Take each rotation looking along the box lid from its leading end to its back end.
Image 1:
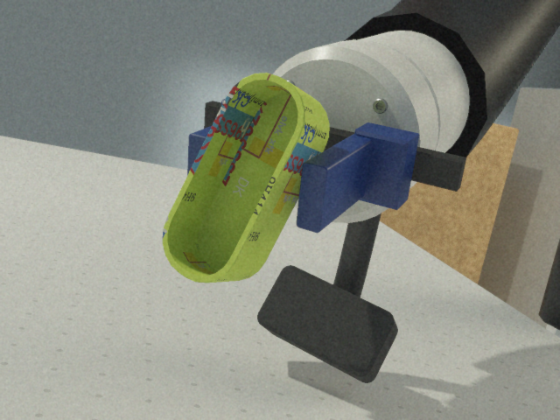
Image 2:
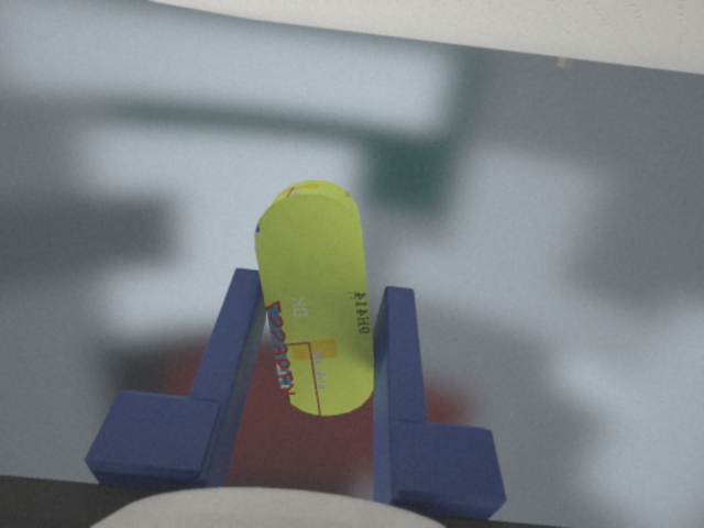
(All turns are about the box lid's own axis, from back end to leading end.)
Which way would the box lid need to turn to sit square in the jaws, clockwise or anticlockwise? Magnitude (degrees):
13.4° anticlockwise
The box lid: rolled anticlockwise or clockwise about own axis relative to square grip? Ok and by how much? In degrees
13.4° clockwise
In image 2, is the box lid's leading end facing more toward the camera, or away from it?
away
